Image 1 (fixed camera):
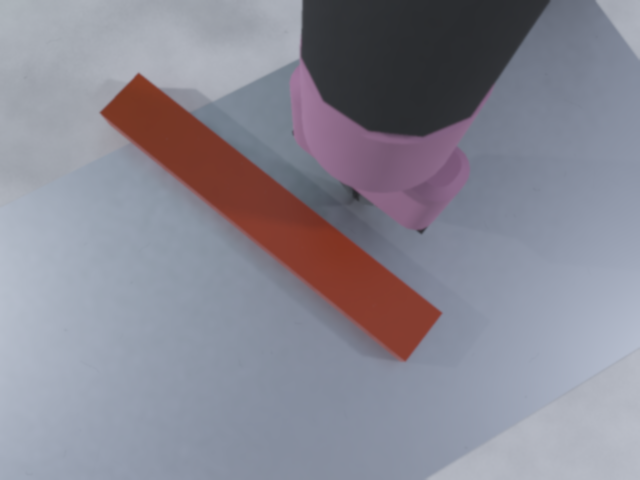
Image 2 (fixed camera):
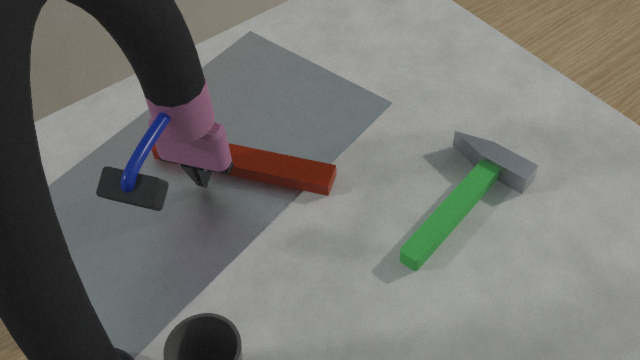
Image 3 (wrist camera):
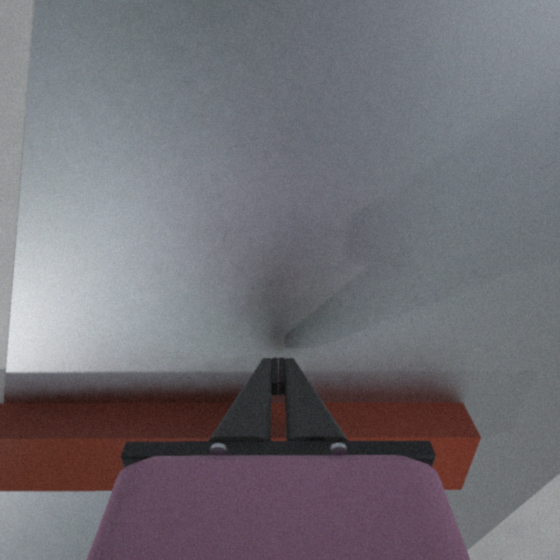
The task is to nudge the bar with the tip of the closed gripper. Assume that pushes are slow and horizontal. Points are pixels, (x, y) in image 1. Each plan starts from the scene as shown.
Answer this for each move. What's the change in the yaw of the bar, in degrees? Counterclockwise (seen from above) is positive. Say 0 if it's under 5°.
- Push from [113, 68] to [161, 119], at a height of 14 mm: 0
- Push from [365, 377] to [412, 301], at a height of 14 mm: 13
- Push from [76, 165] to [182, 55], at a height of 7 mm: -25
